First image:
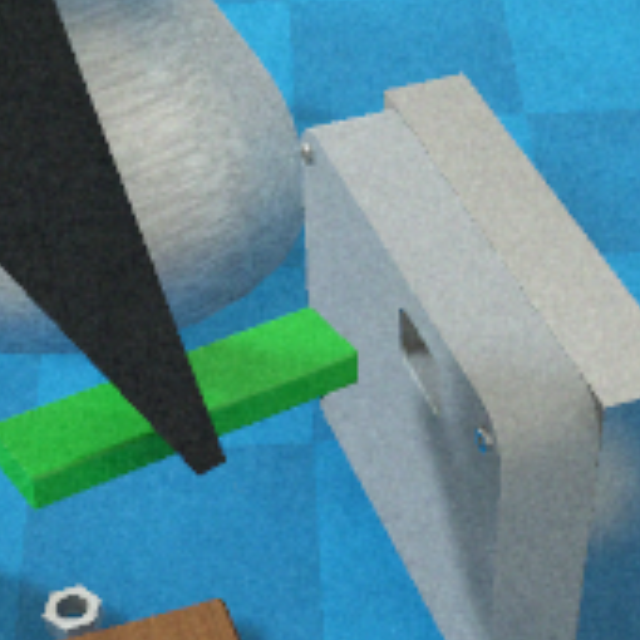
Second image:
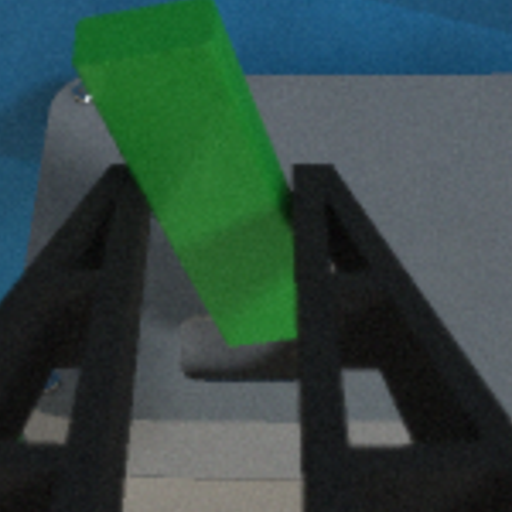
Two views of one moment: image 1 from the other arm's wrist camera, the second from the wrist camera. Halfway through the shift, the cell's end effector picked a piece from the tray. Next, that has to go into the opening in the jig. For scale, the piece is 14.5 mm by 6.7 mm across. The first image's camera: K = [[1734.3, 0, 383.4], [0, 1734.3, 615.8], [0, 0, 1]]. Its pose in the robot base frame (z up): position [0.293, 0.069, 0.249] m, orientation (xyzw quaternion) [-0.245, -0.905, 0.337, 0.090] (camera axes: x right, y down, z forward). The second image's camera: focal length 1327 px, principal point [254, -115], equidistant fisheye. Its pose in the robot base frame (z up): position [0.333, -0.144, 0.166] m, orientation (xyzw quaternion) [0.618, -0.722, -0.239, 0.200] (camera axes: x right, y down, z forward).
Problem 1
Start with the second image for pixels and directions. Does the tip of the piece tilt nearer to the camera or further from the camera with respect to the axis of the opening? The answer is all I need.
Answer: further
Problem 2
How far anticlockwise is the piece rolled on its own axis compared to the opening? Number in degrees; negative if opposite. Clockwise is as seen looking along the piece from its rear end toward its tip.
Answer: 0
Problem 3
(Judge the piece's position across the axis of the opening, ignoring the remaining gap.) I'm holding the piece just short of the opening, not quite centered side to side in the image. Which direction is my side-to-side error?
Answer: Rightward.
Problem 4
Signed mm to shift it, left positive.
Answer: 5 mm
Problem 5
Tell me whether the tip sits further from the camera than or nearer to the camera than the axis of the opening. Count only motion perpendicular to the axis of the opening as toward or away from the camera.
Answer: nearer
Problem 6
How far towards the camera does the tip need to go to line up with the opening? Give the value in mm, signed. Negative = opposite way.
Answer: -4
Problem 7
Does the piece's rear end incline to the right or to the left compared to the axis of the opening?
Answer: left
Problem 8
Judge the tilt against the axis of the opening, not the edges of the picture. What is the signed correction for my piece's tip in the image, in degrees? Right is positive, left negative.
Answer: -14°
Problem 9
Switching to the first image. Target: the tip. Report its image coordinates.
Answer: [332, 344]
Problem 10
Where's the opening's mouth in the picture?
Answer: [419, 361]
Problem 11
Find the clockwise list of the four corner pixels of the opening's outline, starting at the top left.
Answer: [399, 304], [441, 372], [439, 419], [399, 352]
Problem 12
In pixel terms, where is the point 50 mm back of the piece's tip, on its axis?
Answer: [57, 450]
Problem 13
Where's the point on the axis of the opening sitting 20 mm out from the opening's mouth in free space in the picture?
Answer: [305, 391]
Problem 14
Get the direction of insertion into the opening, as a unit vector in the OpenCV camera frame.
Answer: [0.93, -0.28, 0.23]
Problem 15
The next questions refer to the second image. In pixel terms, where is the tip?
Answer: [279, 318]
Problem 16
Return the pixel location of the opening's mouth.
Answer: [244, 348]
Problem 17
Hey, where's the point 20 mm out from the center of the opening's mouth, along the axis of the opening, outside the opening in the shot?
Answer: [244, 263]
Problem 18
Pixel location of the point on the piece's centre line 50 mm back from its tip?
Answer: [165, 79]
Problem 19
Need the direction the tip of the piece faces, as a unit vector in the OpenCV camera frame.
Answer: [0.25, 0.73, 0.64]
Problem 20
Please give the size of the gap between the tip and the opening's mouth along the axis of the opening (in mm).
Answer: 13 mm
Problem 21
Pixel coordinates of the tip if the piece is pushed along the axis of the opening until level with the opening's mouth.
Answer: [278, 373]
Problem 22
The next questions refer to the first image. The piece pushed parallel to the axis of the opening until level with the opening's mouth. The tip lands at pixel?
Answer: [409, 325]
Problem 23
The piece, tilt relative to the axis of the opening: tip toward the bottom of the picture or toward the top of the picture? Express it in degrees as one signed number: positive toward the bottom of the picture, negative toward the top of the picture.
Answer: -6
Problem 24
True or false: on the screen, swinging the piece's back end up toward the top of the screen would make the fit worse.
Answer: False
